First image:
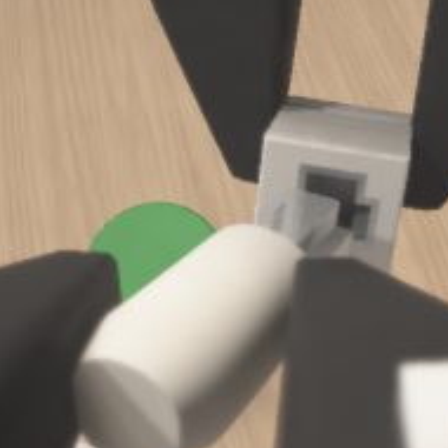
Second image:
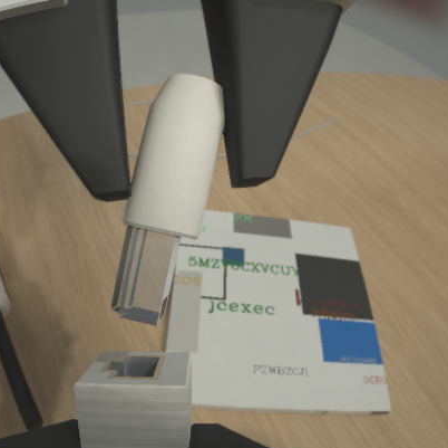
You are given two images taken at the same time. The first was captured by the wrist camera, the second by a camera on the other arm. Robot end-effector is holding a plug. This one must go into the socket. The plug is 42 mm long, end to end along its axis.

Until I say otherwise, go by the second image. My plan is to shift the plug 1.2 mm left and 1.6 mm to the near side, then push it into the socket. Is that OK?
No. That move goes the wrong way. Tilt the plug's tail end 13° left, pivoting on its tip. Move the plug 1.2 mm left and 1.6 mm to the far side. Then slide it straight in.
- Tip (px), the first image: (307,235)
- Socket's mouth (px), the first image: (326,216)
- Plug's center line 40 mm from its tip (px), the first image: (136,404)
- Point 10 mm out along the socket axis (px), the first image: (317,247)
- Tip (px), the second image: (143,315)
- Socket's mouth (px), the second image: (138,366)
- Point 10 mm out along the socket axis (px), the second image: (136,313)
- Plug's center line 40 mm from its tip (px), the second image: (192,97)
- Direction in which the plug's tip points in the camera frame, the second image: [-0.22, 0.96, 0.15]
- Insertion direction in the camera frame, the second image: [0.00, 0.99, 0.16]
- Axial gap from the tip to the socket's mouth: 10.1 mm
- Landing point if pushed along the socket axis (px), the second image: (145,368)
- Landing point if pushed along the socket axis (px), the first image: (317,205)
